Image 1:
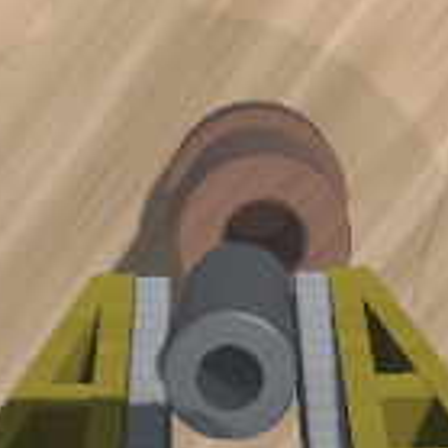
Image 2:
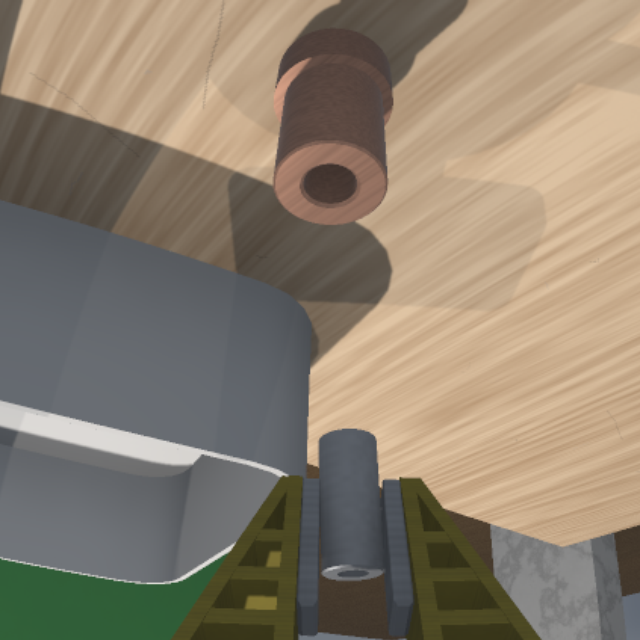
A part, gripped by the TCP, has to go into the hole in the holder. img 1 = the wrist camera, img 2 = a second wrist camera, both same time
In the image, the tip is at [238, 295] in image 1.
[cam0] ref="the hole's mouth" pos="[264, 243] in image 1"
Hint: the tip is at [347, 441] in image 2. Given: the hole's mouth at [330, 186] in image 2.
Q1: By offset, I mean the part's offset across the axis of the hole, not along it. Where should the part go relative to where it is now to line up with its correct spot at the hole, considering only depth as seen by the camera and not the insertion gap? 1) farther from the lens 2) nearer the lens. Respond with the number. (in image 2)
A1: 2
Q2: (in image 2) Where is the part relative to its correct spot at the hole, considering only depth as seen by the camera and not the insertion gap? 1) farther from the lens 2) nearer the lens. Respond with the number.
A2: 1
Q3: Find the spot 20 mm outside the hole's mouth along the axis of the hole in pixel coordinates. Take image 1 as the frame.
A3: [271, 291]
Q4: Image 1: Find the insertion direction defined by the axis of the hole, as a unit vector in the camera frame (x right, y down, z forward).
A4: [-0.02, -0.20, 0.98]
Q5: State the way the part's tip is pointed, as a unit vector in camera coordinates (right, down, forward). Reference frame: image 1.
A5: [0.02, -0.20, 0.98]
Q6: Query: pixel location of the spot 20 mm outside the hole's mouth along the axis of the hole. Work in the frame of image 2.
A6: [327, 276]
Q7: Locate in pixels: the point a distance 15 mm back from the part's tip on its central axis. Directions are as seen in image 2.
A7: [352, 551]
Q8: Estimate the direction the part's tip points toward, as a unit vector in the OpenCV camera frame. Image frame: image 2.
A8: [-0.05, -0.91, 0.42]
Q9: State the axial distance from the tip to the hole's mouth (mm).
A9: 43 mm
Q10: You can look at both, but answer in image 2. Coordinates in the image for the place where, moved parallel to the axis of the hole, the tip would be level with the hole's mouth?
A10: [348, 212]
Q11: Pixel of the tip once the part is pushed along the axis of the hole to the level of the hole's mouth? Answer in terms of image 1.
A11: [232, 189]
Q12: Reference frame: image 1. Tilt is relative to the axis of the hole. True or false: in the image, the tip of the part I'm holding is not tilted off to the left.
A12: True
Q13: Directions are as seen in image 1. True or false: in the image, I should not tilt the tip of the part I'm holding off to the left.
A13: False
